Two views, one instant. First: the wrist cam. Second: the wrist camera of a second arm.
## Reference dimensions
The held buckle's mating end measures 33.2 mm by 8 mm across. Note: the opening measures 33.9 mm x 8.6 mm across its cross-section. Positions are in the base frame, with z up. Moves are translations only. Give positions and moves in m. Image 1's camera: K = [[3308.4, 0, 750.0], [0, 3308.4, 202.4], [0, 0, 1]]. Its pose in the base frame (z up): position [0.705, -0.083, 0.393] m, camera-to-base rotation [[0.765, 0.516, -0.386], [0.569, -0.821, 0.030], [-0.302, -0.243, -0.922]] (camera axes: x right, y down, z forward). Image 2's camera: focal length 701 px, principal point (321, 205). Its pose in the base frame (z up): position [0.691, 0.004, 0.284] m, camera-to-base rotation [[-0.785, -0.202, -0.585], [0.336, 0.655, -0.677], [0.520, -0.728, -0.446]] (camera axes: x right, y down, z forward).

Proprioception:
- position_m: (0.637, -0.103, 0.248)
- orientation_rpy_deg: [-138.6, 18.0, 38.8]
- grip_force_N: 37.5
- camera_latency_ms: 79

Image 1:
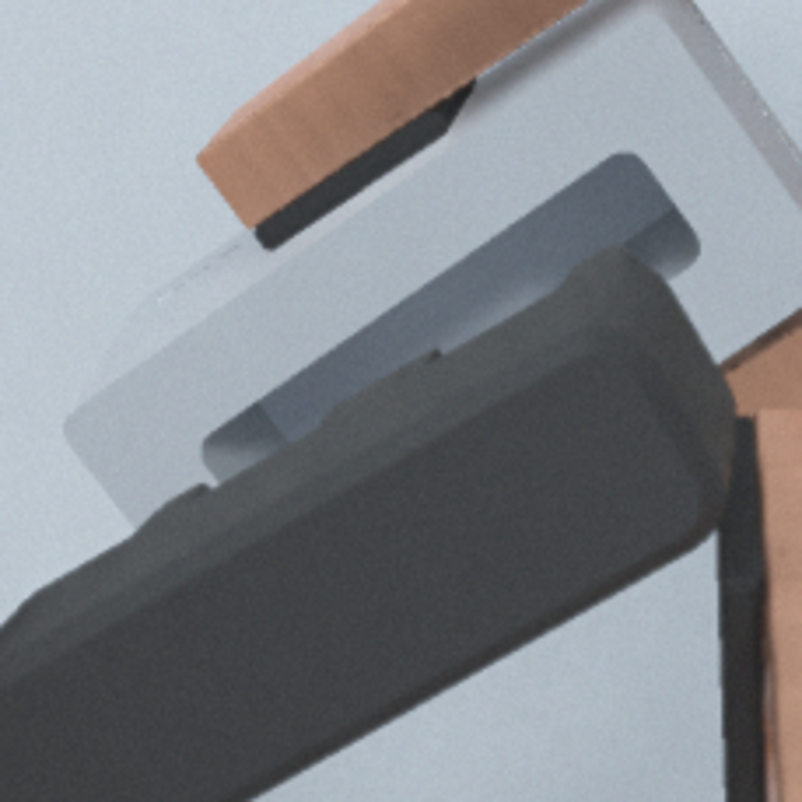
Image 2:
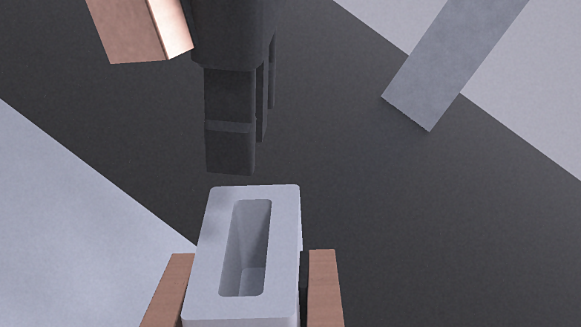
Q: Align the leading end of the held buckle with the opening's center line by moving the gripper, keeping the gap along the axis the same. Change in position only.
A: (0.001, -0.002, -0.001)
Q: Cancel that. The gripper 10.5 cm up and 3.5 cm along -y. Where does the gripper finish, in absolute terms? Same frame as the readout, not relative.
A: (0.637, -0.138, 0.353)
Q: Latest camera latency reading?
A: 79 ms
